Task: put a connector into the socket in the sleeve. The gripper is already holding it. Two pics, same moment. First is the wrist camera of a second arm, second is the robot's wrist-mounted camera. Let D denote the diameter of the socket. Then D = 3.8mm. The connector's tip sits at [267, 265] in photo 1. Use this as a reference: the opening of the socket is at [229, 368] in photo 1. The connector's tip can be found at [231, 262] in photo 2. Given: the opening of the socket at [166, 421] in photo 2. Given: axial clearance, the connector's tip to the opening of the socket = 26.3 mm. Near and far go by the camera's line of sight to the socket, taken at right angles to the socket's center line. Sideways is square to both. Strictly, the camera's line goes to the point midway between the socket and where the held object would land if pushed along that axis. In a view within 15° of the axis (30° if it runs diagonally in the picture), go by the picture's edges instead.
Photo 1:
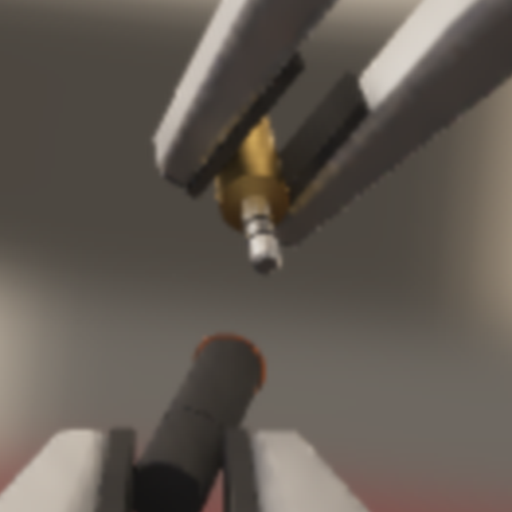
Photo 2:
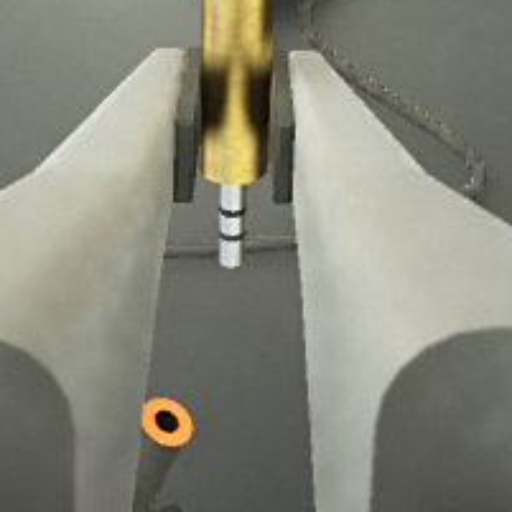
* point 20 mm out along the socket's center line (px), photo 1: [268, 290]
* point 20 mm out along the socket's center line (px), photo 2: [222, 305]
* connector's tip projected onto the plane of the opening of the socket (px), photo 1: [216, 362]
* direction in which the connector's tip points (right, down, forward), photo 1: [0.13, 0.49, -0.86]
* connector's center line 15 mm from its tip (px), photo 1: [253, 200]

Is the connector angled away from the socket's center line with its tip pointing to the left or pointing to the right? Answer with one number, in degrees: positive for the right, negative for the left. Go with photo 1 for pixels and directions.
21

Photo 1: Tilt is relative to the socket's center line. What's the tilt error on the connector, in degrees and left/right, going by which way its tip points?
21° right
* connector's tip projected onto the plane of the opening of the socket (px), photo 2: [157, 416]
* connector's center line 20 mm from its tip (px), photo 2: [235, 125]

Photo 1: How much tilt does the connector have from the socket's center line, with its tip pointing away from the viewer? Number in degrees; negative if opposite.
3

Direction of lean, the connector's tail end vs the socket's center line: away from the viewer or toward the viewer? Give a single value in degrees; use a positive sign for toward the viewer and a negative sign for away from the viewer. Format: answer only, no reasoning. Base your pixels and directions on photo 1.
3
